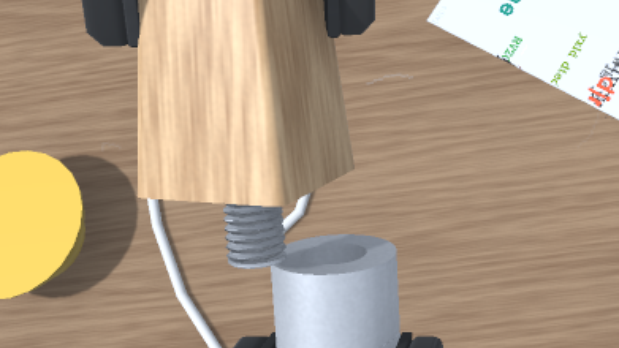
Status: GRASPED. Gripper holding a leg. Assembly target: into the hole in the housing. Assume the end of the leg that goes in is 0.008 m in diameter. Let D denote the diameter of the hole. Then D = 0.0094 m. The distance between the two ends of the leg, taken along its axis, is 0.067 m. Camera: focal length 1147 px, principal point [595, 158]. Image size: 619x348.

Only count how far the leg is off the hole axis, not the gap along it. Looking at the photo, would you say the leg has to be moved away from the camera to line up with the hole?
Yes
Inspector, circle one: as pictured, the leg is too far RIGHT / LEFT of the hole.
Left
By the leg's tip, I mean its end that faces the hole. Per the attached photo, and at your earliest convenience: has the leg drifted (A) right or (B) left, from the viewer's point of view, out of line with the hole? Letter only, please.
B
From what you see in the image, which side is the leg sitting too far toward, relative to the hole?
The left
